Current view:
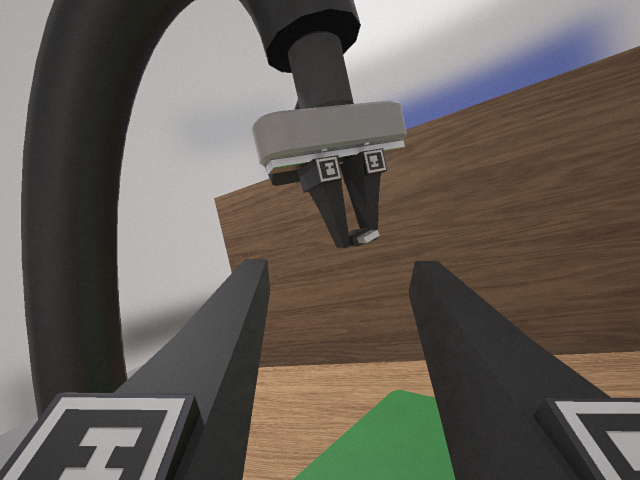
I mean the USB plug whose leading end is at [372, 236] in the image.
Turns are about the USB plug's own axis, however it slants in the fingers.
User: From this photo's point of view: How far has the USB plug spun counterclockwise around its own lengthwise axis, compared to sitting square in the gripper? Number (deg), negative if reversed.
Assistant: 13
